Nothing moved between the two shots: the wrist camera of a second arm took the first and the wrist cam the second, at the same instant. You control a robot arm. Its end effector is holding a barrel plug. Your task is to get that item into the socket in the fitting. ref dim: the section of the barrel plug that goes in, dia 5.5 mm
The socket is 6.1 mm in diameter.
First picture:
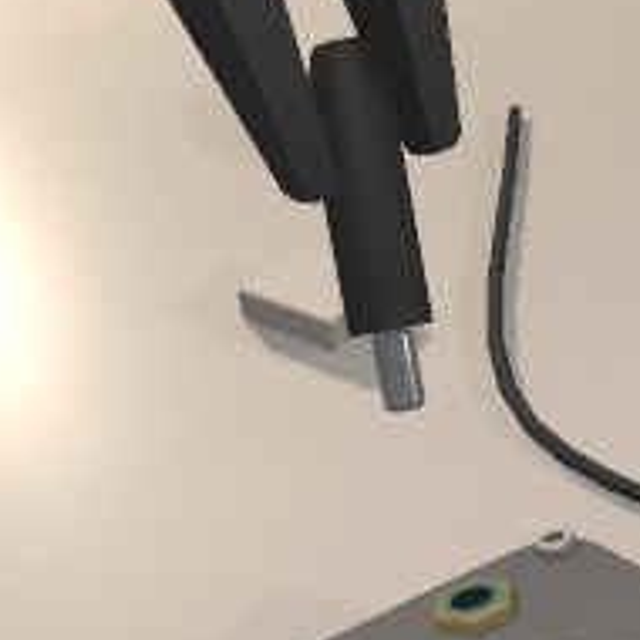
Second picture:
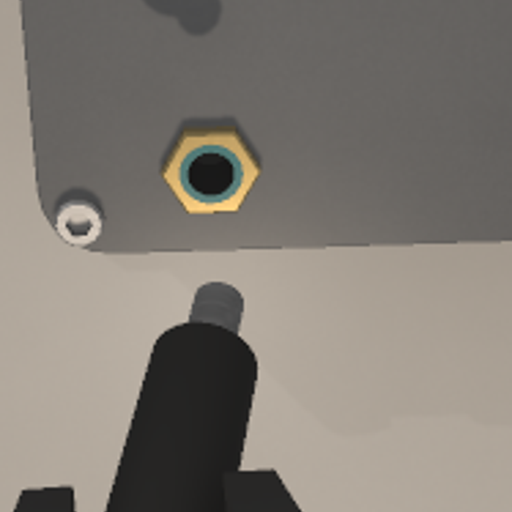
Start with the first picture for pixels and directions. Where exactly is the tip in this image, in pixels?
[406, 410]

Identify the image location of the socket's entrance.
[471, 598]

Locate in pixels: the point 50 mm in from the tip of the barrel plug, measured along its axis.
[340, 50]

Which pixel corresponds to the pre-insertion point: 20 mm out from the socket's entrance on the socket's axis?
[434, 471]

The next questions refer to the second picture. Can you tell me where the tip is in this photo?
[220, 297]

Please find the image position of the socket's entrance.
[211, 174]

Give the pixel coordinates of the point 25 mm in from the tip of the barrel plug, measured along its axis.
[180, 462]

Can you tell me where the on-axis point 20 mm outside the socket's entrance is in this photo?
[214, 239]

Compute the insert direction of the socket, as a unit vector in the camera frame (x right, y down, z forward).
[0.09, -0.38, 0.92]

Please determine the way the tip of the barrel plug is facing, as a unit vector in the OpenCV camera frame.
[0.25, -0.55, 0.80]

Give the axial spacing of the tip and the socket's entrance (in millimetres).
28.5 mm

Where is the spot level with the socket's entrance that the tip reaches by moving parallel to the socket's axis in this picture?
[214, 195]

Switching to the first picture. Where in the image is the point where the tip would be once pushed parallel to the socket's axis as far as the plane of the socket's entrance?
[460, 592]

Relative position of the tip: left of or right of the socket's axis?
Left

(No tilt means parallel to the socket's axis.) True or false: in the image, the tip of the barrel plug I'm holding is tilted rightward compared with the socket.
False

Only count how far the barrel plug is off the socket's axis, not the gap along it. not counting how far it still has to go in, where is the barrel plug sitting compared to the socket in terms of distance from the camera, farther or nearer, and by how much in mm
farther, 2.7 mm

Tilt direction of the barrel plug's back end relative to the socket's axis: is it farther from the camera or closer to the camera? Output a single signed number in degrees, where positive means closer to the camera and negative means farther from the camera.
-14

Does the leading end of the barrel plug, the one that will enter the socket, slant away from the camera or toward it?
toward
